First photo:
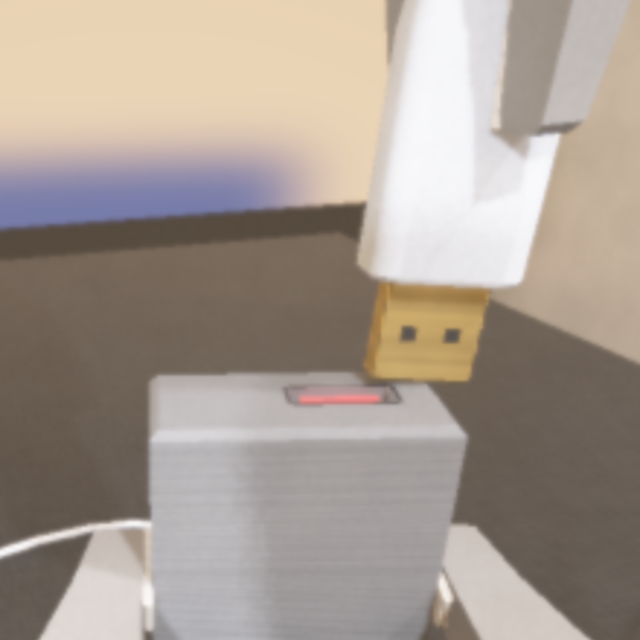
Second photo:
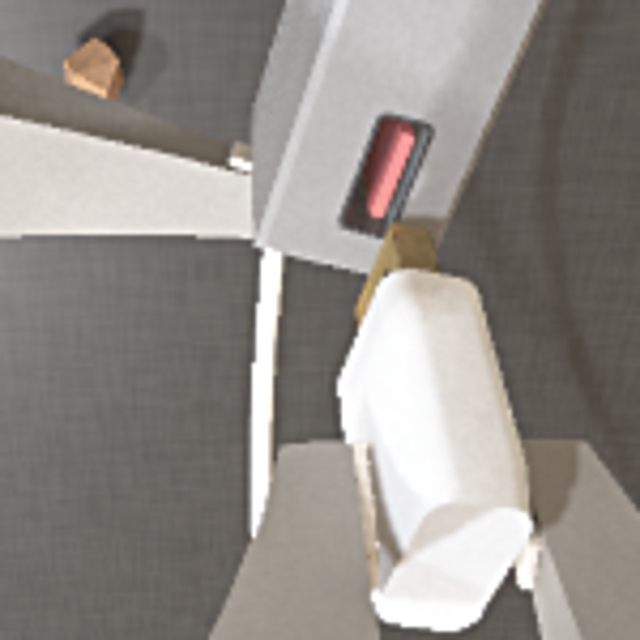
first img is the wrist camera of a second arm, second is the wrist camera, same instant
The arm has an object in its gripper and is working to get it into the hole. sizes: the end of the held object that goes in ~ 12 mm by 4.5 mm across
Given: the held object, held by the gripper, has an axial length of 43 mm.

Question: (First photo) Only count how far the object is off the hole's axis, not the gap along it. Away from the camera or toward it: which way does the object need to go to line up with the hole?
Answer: toward

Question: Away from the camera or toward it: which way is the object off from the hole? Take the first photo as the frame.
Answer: away

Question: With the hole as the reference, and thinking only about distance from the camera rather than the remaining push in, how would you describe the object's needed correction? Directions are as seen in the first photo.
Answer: Closer to the camera

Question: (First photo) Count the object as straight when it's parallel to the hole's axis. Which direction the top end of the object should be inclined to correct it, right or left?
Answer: It should be inclined to the left.

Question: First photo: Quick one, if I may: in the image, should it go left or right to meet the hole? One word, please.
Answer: left

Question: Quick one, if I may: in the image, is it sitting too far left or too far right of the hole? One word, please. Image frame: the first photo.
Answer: right

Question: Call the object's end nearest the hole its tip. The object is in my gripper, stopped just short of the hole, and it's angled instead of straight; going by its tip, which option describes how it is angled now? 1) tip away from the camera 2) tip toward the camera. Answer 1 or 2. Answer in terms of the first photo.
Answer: 2
